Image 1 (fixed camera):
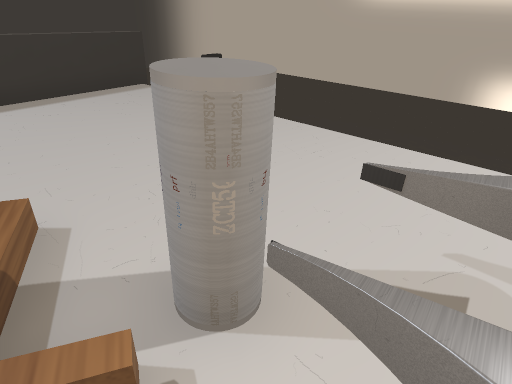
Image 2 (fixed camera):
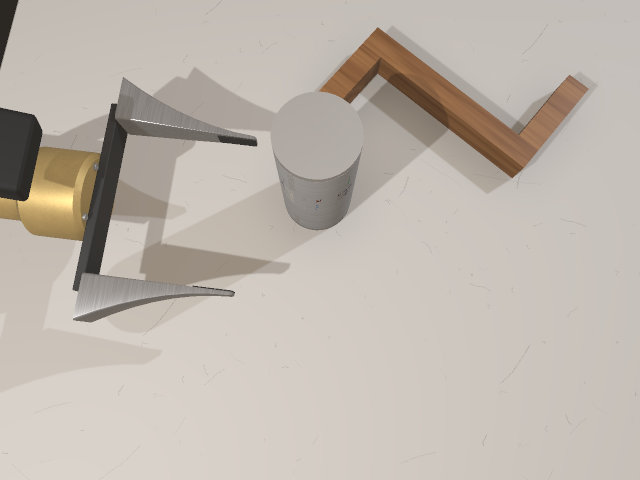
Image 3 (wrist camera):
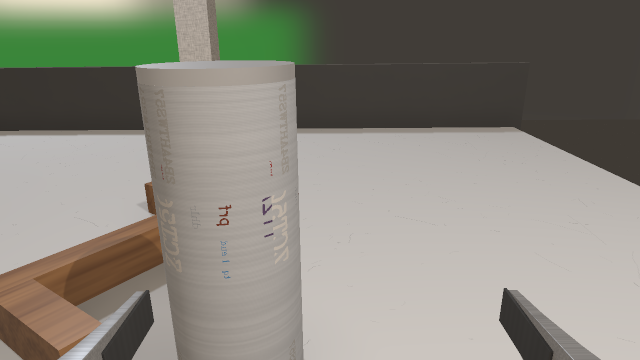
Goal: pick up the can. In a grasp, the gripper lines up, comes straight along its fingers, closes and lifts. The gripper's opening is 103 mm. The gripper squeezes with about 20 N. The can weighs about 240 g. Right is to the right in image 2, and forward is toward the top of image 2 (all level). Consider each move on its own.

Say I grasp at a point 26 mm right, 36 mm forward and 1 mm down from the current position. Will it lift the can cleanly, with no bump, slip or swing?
No

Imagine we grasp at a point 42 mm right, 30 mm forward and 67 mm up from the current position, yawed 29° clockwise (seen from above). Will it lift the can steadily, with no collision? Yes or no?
Yes

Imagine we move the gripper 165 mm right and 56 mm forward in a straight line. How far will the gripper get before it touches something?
About 125 mm
